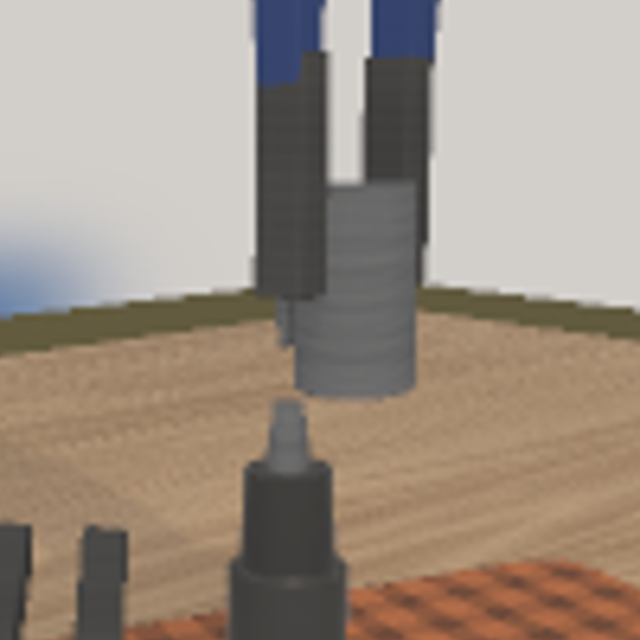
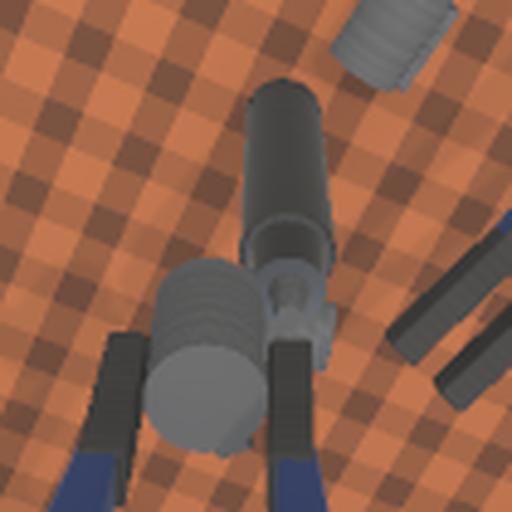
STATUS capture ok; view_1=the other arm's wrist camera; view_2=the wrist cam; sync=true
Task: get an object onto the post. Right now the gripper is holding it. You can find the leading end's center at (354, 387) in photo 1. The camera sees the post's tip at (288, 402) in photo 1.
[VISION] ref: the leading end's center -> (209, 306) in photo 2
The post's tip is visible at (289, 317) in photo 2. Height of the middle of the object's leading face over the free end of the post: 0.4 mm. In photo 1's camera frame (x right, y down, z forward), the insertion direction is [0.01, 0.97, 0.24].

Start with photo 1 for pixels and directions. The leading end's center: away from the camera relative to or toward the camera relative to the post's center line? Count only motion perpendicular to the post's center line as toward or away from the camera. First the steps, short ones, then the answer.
Photo 1: leading end at (354, 387), post at (288, 402)
Photo 2: leading end at (209, 306), post at (289, 317)
Let g be the gap along the axis, d the offset away from photo 1's camera, and s the offset to the right in photo 1
s ≈ 9.8 mm
In photo 1 it looks 2.3 mm out along the axis: 0.98 g + 0.21 d - 0.01 s = 2.3
In photo 2 it looks -13.5 mm across the axis (right is positive): -0.83 d - 0.56 s = -13.5
Solving: g = 0.4 mm, d = 9.7 mm
=> Away
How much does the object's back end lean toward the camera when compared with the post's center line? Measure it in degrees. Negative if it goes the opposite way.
1
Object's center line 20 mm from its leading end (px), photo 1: (354, 257)
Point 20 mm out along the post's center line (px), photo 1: (289, 267)
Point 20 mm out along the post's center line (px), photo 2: (291, 375)
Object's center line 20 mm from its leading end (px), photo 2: (207, 364)
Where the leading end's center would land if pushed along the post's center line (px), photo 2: (209, 305)
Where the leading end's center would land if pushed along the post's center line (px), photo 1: (354, 389)
